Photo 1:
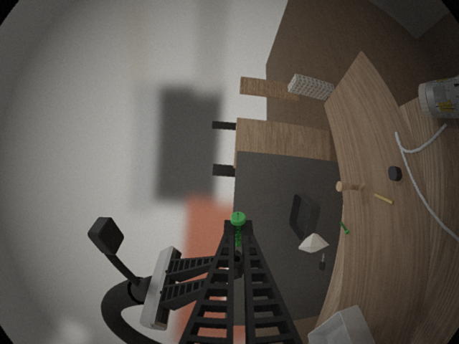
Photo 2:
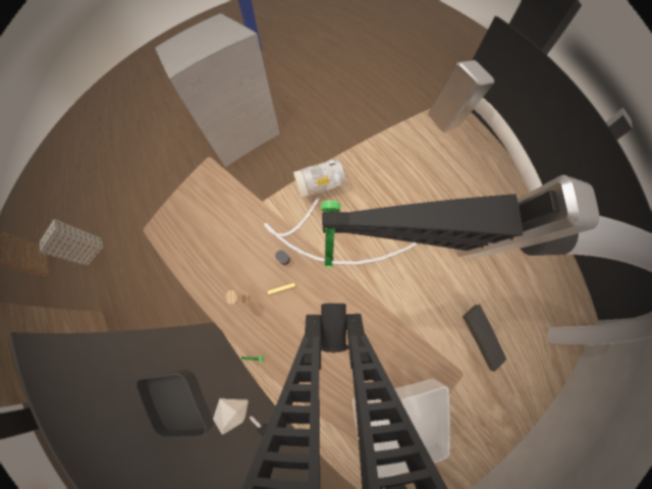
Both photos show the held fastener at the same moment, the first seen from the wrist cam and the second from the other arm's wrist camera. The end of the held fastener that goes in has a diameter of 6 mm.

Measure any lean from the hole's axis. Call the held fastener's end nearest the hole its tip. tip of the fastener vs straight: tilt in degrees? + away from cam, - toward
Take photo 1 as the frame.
+2.7°
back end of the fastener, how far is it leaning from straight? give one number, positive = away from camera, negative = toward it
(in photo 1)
-2.7°
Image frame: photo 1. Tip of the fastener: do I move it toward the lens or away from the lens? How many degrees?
Toward the lens, 2.7°
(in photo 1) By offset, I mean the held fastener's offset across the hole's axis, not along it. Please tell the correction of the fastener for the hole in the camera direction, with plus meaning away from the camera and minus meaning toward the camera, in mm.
-2.7 mm
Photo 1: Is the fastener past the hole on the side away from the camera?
Yes
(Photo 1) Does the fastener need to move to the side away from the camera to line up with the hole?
No
